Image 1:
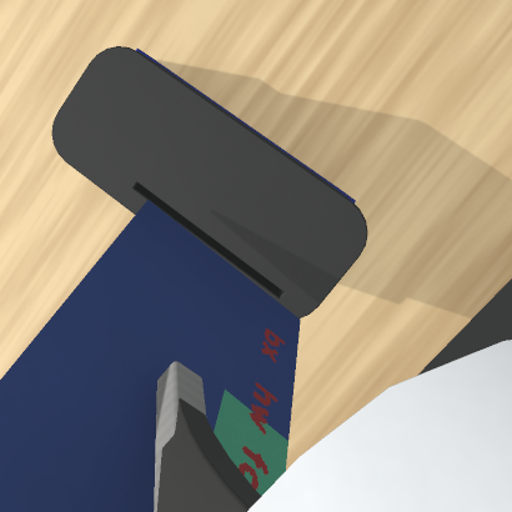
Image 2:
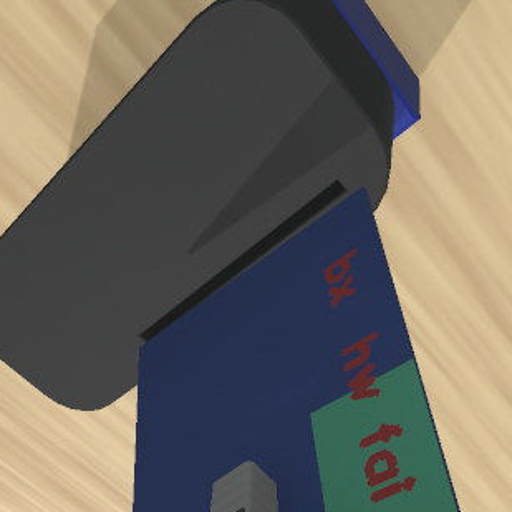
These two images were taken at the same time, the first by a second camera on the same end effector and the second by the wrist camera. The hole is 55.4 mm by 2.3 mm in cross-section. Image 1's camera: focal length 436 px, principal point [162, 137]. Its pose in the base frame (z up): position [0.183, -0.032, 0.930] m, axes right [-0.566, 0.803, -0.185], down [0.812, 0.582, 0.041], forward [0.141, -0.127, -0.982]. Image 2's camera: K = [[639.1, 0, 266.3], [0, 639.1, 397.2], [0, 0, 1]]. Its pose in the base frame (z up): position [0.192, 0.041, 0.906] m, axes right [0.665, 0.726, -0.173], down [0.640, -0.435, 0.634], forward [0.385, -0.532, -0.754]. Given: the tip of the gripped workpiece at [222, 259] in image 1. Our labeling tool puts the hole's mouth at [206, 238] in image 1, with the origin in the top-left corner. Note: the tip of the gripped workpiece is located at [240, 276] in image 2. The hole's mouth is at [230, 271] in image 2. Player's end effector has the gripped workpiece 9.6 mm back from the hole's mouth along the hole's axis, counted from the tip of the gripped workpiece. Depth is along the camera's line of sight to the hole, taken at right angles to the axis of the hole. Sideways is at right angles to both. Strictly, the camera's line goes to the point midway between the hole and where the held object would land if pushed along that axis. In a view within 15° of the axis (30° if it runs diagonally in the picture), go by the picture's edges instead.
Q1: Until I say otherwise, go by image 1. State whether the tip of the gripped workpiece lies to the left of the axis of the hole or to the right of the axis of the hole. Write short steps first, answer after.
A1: Tip at [222, 259], hole at [206, 238]
Gap along the axis ≈ 9.6 mm
Pushed straight in, it lands at [223, 249]
Its miss has a component of 19.1 px to the right
Scale that way ≈ 3.31 px/mm
Offset = 19.1 / 3.31 = 5.8 mm
Answer: Right

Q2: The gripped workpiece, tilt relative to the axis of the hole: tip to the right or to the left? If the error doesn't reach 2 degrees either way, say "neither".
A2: Right

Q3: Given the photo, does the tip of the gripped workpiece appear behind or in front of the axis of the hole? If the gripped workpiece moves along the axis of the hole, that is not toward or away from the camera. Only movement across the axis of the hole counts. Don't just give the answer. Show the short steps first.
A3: Image 1: tip at [222, 259], hole at [206, 238]
Image 2: tip at [240, 276], hole at [230, 271]
Let g be the gap along the axis, d the offset away from image 1's camera, and s the offset to the right in image 1
s ≈ 5.8 mm
In image 1 it looks 3.9 mm out along the axis: 0.28 g + 0.96 d - 0.07 s = 3.9
In image 2 it looks 0.1 mm out along the axis: 0.52 g + 0.03 d - 0.85 s = 0.1
Solving: g = 9.6 mm, d = 1.7 mm
Answer: Behind

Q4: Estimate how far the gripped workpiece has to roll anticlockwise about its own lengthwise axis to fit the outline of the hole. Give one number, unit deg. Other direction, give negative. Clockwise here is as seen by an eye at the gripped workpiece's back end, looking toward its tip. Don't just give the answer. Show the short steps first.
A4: Across its tip, its midline runs from [151, 203] to [295, 316]
Matched to the hole, that would run from [149, 205] to [298, 314]
So it's rolled about 3° clockwise
Answer: +3

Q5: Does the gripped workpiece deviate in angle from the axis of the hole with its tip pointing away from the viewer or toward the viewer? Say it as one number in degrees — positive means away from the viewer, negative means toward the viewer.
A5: -19

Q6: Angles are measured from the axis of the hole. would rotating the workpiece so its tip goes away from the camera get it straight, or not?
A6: yes
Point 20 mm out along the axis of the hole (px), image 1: [200, 259]
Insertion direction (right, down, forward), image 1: [0.19, -0.04, 0.98]
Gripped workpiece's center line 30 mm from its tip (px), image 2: [252, 412]
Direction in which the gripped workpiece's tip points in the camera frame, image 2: [-0.09, -0.80, 0.59]
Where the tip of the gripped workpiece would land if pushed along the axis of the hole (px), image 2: [250, 251]
